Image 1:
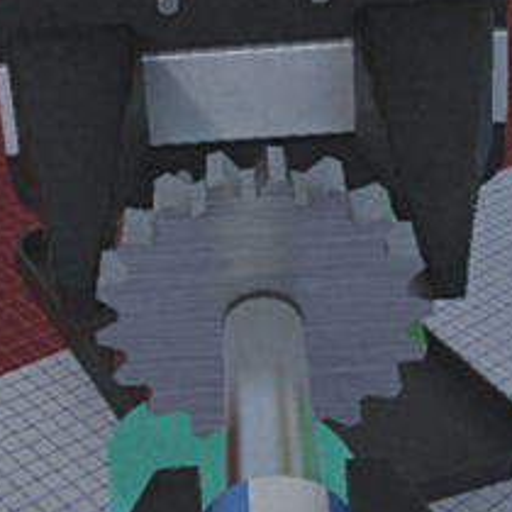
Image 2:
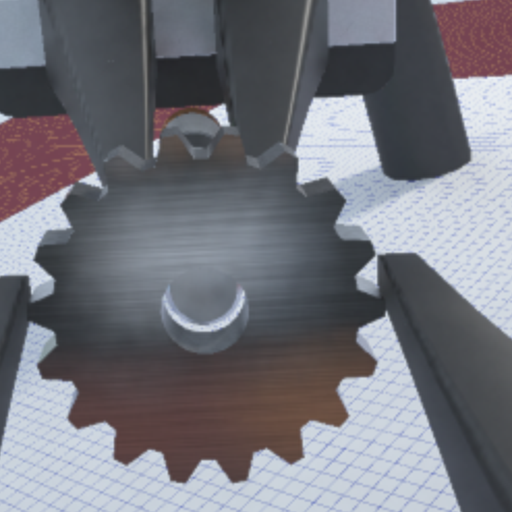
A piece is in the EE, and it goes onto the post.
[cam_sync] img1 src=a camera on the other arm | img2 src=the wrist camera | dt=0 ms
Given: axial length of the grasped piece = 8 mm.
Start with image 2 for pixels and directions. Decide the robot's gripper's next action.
It's lined up and straight, so push it straight on.
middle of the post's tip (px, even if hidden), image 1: (263, 326)
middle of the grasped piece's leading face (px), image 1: (263, 323)
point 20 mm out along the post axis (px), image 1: (257, 244)
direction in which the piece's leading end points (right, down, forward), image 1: [-0.03, 0.54, -0.84]
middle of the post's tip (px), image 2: (203, 288)
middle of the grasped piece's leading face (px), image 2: (203, 291)
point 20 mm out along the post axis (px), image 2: (207, 340)
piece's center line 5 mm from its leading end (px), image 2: (204, 303)
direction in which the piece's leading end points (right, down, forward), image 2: [0.04, -0.06, 1.00]
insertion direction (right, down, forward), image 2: [0.04, -0.06, 1.00]
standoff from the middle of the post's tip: 0.9 mm
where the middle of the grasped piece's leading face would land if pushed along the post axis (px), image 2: (203, 289)
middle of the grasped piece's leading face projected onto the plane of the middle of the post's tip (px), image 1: (263, 327)
